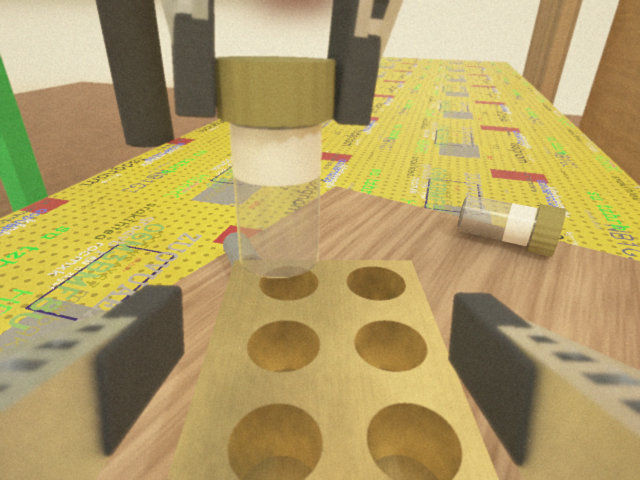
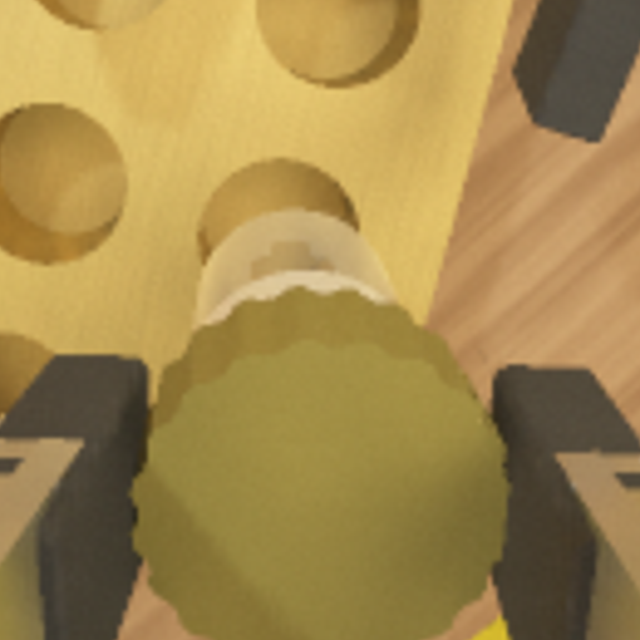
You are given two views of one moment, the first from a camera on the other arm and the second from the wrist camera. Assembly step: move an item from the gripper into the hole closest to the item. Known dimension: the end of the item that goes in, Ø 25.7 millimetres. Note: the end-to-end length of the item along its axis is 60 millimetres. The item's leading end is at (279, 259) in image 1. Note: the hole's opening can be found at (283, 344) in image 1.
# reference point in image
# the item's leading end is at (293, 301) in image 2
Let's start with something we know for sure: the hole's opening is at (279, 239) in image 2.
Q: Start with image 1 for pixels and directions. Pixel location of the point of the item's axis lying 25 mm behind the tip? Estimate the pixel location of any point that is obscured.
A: (277, 187)
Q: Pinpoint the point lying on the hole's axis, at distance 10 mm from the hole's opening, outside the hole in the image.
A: (283, 323)
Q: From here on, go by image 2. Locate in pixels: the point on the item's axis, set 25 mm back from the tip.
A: (302, 368)
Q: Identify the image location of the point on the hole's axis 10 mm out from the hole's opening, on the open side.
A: (282, 252)
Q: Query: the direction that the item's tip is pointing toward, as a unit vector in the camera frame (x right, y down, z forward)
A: [-0.07, -0.24, 0.97]
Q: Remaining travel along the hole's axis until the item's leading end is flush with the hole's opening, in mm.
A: 36.2 mm
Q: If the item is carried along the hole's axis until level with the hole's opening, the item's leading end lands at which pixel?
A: (280, 245)
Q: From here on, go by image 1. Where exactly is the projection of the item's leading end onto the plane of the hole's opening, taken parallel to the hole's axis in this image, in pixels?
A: (282, 342)
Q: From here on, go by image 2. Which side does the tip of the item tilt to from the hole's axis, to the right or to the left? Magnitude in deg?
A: 1° right
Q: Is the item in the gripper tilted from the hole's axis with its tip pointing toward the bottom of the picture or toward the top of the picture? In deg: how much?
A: 3° up
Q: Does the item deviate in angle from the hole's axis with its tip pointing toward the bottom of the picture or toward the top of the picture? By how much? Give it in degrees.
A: 3° up
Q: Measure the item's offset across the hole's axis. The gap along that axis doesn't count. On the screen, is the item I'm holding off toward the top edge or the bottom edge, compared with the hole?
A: bottom
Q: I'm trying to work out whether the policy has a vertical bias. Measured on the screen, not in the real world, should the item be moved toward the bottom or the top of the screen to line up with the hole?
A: Top
